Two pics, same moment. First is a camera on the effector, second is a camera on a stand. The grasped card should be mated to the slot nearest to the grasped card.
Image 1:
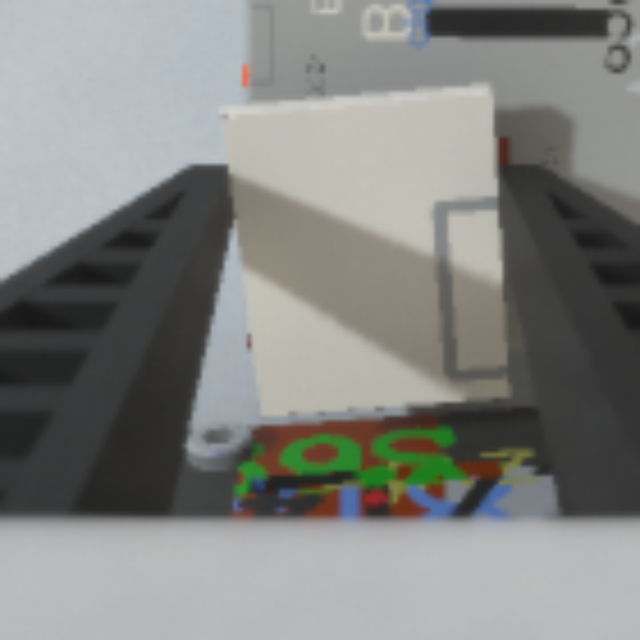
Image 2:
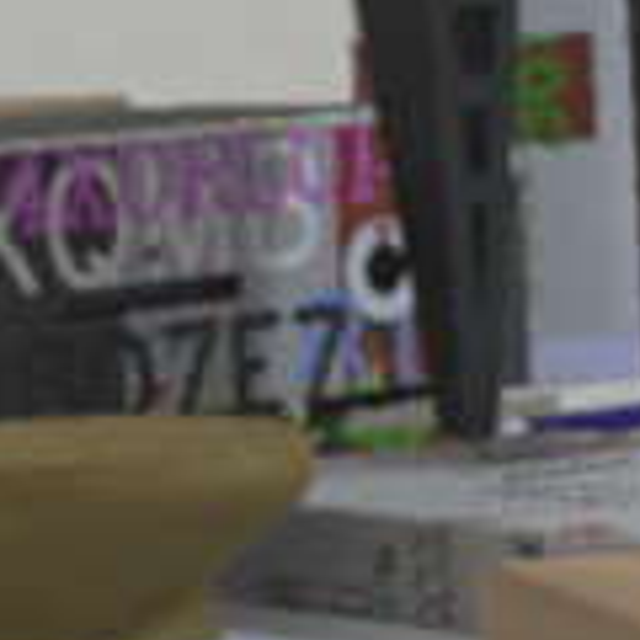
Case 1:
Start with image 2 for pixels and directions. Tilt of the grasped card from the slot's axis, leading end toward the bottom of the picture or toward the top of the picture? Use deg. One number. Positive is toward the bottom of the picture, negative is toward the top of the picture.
6
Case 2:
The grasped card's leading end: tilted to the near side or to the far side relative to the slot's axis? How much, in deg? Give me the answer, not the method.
0 degrees
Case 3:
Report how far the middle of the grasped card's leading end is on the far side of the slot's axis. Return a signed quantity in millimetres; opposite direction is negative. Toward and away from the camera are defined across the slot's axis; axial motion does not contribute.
-1
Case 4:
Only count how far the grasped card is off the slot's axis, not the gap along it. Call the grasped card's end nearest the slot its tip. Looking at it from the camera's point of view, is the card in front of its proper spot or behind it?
front
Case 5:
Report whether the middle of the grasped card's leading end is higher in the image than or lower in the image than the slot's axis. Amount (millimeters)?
1 mm lower
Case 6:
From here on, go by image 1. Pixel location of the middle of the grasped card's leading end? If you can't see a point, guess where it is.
(385, 403)
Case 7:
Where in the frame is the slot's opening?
(375, 477)
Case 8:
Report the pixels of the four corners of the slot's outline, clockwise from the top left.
(249, 478), (501, 459), (503, 476), (247, 494)
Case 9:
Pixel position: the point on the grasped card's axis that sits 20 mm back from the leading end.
(367, 219)
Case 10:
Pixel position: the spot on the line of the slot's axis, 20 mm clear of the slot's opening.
(359, 290)
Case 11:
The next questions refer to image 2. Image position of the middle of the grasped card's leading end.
(429, 410)
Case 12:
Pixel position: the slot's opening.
(391, 401)
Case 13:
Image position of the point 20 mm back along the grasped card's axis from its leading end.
(559, 399)
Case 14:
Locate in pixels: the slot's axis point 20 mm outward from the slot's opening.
(518, 408)
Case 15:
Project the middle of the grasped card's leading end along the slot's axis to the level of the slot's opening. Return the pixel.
(381, 408)
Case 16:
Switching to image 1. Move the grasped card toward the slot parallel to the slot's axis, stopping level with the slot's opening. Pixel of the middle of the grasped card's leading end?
(391, 473)
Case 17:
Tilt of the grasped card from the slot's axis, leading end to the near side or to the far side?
Far side
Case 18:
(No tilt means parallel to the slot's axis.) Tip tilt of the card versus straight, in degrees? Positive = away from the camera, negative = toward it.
+6°
